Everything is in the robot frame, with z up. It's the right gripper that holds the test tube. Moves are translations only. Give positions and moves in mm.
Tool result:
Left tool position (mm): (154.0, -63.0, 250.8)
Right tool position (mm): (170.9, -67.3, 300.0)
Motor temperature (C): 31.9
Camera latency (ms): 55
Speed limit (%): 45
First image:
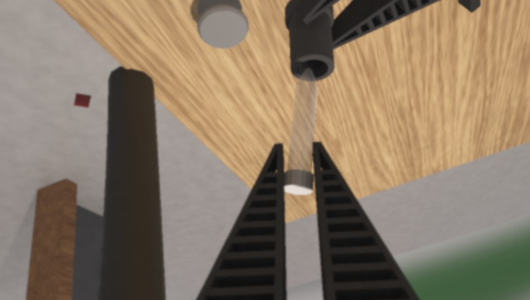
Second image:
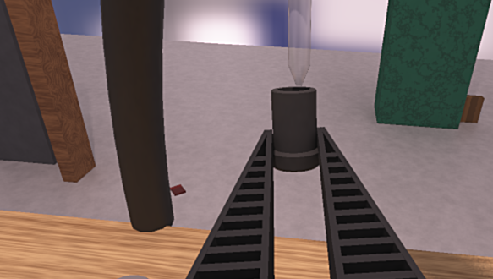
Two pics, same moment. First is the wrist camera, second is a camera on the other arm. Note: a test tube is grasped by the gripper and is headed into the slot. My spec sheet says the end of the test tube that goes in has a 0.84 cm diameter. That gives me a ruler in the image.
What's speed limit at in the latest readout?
45%
